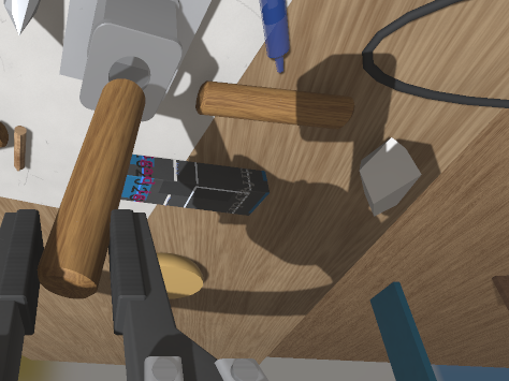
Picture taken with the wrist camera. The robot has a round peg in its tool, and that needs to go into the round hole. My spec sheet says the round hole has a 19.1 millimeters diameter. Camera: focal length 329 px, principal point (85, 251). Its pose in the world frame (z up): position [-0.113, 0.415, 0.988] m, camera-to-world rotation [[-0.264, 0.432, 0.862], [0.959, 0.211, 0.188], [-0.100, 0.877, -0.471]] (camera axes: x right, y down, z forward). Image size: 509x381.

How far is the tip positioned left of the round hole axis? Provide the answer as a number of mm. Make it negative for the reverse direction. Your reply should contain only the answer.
1.8

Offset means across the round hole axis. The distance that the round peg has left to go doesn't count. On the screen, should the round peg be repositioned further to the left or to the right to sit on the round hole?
It should be repositioned further to the right.

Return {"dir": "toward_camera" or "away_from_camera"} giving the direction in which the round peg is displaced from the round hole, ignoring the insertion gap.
{"dir": "toward_camera"}

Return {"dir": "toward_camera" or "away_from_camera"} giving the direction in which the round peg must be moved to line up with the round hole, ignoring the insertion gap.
{"dir": "away_from_camera"}

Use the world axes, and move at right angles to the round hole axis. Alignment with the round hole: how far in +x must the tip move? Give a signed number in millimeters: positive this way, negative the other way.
3.6

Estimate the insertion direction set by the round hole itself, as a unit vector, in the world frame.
[0.00, 0.00, -1.00]

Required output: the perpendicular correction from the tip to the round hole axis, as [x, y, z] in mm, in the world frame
[3.6, 3.1, 0.0]

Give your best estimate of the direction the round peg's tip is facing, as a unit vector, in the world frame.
[-0.03, 0.15, -0.99]

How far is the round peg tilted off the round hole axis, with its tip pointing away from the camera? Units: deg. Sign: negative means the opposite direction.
1

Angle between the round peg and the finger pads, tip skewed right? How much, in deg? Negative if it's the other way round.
14

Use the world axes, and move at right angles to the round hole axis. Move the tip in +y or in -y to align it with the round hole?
+y

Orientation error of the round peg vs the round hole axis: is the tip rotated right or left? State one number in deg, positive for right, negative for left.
9

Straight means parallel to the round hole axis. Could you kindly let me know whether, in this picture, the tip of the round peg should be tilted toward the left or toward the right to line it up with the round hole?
The tip should be tilted toward the left.

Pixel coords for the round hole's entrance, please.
(129, 77)

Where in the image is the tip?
(123, 97)

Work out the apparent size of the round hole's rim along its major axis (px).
43 px

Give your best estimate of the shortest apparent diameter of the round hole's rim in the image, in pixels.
39 px

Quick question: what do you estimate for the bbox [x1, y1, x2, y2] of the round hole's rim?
[108, 56, 150, 95]

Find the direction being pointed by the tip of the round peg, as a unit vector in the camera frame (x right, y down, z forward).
[0.25, -0.85, 0.47]

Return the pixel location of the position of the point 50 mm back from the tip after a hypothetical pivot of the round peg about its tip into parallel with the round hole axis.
(116, 193)

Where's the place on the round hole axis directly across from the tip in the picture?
(127, 106)

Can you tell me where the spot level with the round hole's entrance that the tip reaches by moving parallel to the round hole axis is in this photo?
(125, 67)
